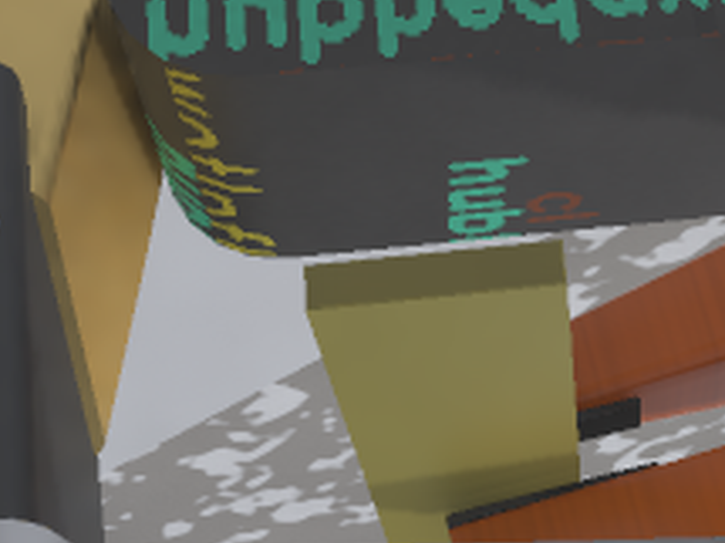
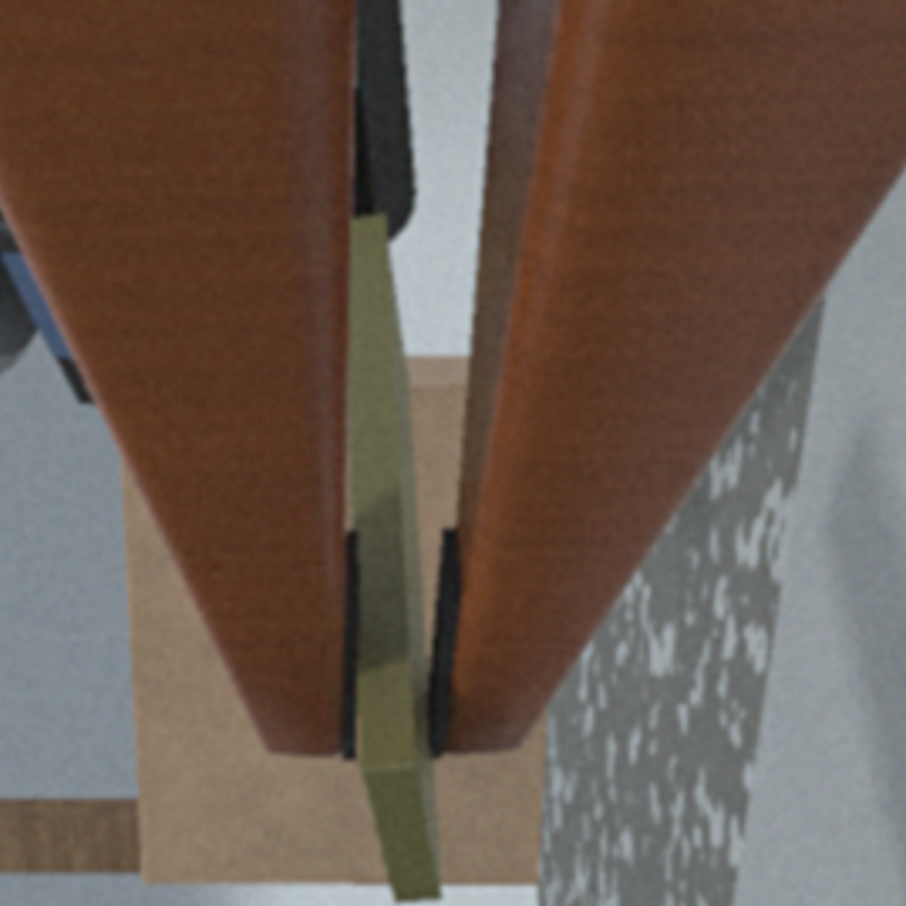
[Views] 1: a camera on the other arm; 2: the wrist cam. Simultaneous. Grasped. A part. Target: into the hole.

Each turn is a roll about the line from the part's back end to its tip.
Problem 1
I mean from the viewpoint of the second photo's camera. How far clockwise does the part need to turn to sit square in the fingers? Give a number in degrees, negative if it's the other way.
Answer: 9

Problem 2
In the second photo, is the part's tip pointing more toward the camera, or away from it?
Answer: away

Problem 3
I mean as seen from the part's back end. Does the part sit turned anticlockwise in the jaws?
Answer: yes

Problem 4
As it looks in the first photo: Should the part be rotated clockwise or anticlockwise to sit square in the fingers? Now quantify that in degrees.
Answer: anticlockwise, 9°
